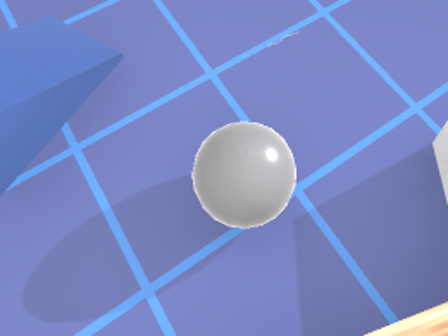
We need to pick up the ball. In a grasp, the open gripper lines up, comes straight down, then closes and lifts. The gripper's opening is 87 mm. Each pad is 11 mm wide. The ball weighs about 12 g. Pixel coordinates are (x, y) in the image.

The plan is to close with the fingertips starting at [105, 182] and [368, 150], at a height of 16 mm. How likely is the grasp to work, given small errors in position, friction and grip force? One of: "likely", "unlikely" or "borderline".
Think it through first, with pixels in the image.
Way in: clear.
The fingers overlap it by 18 mm from their tips.
Width at the pads: 33 mm
Once gripped, the pads press on it head-on.
Weight: about 12 g
Center of mass: [244, 173], 3 mm horizontally from the middle of where it's gripped
The pads can hold that.
Answer: likely
